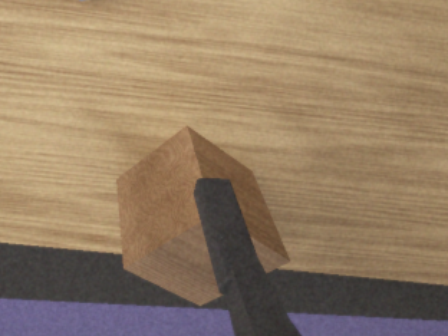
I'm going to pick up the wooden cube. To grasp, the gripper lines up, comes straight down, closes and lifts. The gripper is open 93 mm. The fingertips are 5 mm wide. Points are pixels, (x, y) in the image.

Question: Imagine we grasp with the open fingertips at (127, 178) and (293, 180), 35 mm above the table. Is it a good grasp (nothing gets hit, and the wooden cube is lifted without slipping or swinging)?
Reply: No.
